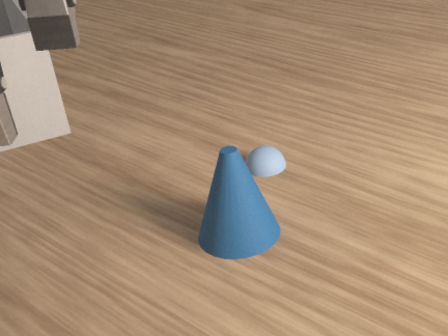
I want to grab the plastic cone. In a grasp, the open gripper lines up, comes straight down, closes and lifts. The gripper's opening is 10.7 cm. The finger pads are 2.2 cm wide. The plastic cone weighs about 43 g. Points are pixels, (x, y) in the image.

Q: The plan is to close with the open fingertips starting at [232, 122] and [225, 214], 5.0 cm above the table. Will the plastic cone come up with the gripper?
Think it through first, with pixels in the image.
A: Way in: clear.
The fingers overlap it by 0.9 cm from their tips.
Width at the pads: 1.5 cm
Once gripped, the pads press on it about 20° from head-on.
Weight: about 43 g
Center of mass: [236, 209], 0.0 cm horizontally from the middle of where it's gripped
The pads can hold that.
Answer: Yes
